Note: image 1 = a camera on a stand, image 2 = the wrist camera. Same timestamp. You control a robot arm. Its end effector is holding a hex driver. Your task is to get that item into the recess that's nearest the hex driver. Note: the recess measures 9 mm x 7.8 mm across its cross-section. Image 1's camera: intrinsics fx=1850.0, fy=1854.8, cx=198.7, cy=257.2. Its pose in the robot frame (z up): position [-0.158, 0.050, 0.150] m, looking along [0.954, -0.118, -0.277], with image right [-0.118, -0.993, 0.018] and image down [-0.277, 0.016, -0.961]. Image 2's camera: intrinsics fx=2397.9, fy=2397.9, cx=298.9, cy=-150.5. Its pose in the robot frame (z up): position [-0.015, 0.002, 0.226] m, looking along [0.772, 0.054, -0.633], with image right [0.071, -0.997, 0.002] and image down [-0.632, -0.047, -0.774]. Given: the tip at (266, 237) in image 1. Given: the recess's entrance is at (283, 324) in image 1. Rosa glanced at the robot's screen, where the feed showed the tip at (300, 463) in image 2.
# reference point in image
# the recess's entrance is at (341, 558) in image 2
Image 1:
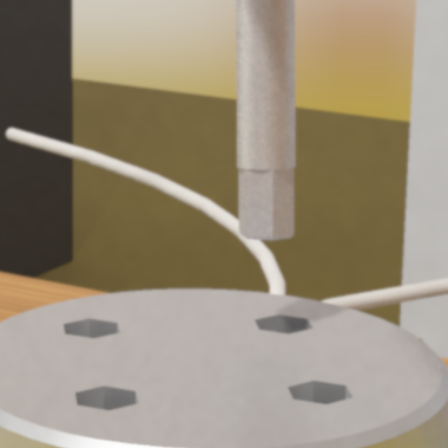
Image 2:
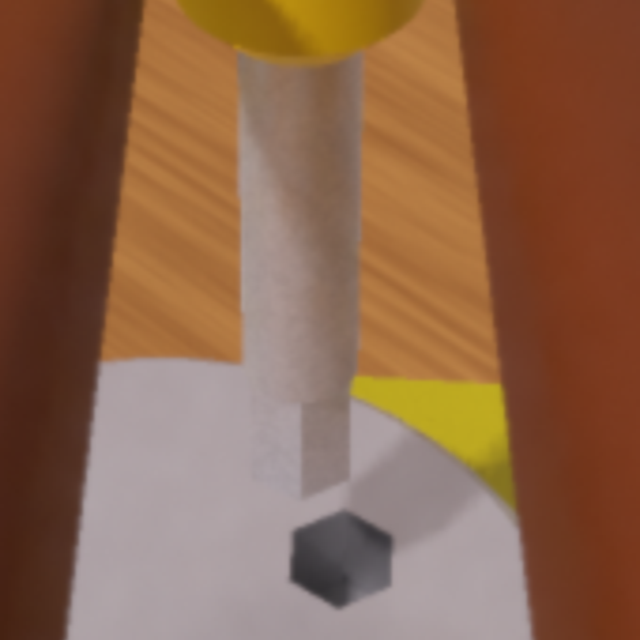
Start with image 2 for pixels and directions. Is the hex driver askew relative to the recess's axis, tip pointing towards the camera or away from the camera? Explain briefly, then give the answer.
If it were straight, the hex driver would be seen about 36° from end-on
It's seen about 44° from end-on
Its top leans 44 - 36 = 8° away from the camera, so its tip points towards the camera
Answer: Towards
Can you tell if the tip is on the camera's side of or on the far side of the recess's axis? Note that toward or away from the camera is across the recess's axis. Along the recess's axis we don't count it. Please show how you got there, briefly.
Image 2: tip at (300, 463), recess at (341, 558)
Image 1: tip at (266, 237), recess at (283, 324)
Let g be the gap along the axis, d the offset away from image 2's camera, and s the offset to the right in image 2
s ≈ -3.2 mm
In image 2 it looks 6.5 mm out along the axis: 0.56 g + 0.83 d + 0.01 s = 6.5
In image 1 it looks 12.2 mm out along the axis: 0.95 g + 0.3 d + 0.07 s = 12.2
Solving: g = 13.5 mm, d = -1.2 mm
Answer: Camera's side
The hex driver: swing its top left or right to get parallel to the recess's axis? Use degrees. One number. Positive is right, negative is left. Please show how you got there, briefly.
Tip at (300, 463)
30 mm back along its center line: (300, 139)
If it were straight, that would be at (301, 182)
The difference has a component of 2.0 px left
At about 15.19 px/mm, that's 2.0 / 15.19 = 0.1 mm
Its top leans asin(0.1 / 30) = 0° that way
Answer: 0
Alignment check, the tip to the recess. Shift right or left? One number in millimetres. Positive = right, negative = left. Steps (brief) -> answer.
Tip at (300, 463), recess at (341, 558)
Gap along the axis ≈ 13.5 mm
Pushed straight in, it lands at (300, 571)
Its miss has a component of 41.2 px left
Scale that way ≈ 13.02 px/mm
Offset = 41.2 / 13.02 = 3.2 mm
Answer: +3.2
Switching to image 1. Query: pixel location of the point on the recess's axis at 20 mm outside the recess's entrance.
(287, 189)
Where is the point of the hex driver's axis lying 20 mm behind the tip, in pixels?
(265, 95)
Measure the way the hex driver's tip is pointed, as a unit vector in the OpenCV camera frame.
[0.01, 0.99, 0.15]
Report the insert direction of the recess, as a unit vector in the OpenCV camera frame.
[-0.02, 0.96, 0.28]
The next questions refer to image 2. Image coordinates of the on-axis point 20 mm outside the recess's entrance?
(345, 394)
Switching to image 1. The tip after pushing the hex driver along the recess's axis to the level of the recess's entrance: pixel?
(263, 327)
